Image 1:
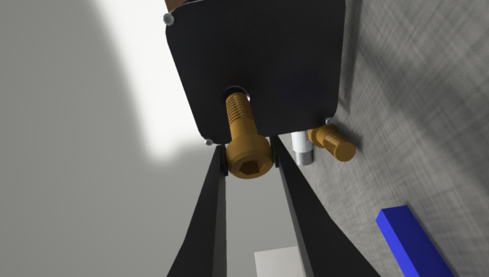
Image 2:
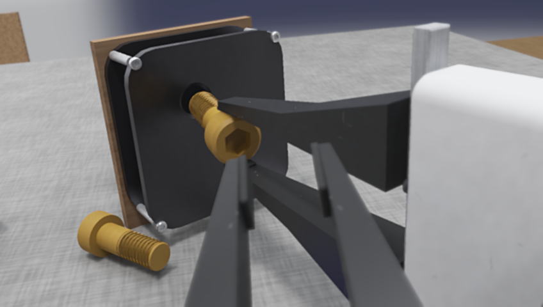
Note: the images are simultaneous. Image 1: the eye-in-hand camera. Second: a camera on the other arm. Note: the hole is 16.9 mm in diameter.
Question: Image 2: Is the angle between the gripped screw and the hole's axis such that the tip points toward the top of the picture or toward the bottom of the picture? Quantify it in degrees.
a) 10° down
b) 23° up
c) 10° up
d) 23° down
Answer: c
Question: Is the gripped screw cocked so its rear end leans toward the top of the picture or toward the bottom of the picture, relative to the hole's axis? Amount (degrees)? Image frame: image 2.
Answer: down, 10°
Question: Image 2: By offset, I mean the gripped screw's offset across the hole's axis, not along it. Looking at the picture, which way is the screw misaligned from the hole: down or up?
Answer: Down
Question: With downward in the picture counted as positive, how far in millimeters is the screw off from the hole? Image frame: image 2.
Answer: +0.8 mm
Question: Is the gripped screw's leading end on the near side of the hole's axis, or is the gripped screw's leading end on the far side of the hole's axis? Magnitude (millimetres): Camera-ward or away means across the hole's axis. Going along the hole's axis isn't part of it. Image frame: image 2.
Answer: far side, 1.4 mm
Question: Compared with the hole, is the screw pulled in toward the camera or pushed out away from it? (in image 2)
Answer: Pushed out
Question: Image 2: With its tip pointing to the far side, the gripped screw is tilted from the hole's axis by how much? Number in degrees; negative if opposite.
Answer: 8
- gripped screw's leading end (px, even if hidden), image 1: [237, 101]
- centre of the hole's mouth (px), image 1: [234, 99]
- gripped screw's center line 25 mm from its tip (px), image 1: [242, 126]
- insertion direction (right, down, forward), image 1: [-0.06, -0.59, 0.81]
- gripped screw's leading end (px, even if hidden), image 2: [202, 104]
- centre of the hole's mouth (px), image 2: [196, 100]
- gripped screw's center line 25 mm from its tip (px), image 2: [216, 120]
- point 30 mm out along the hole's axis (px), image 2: [224, 112]
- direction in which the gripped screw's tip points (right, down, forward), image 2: [-0.41, -0.38, 0.83]
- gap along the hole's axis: 5.2 mm
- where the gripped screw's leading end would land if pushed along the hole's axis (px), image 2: [197, 102]
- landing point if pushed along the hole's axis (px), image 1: [236, 98]
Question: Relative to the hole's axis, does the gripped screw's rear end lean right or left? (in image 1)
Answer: right
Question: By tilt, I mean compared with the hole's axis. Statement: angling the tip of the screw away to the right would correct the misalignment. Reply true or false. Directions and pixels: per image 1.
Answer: true
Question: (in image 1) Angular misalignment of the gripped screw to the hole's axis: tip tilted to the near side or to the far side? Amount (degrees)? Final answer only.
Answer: near side, 12°
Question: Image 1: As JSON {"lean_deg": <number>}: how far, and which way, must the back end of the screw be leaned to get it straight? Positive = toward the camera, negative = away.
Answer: {"lean_deg": 12}
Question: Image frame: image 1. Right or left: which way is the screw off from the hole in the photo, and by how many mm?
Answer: Right, 1.4 mm
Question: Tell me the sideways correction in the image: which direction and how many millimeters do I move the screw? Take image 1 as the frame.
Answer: Left, 1.4 mm
